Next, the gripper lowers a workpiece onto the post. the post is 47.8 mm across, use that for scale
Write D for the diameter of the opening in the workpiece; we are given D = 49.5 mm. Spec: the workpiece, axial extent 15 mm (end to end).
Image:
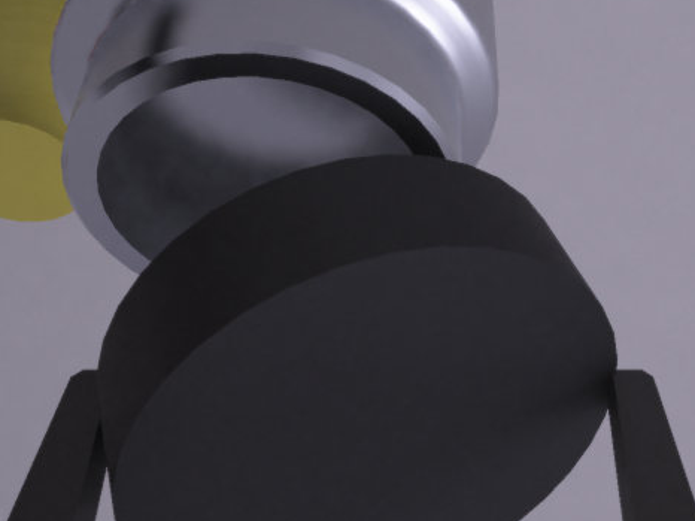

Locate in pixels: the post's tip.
(263, 199)
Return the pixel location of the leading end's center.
(343, 346)
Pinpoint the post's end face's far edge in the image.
(256, 312)
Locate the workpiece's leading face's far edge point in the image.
(333, 494)
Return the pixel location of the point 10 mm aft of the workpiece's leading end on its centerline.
(369, 413)
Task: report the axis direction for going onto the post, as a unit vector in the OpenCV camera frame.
[0.00, -0.70, 0.71]
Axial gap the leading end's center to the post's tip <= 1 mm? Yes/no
No
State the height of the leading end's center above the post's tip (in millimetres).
16.8
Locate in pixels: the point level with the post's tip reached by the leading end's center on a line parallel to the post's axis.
(350, 231)
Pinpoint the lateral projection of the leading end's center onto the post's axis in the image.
(246, 314)
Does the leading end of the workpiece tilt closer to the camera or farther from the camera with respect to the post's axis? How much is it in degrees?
11 degrees farther
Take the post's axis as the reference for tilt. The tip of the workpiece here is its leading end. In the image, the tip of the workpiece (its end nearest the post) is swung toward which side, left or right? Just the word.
left
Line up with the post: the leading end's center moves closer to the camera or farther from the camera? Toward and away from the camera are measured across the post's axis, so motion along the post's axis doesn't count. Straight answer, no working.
Closer
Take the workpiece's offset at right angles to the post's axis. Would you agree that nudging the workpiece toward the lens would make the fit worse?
No
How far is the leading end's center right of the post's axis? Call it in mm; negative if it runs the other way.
10.9
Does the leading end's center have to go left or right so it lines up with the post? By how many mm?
10.9 mm left
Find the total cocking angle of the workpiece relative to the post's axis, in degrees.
21
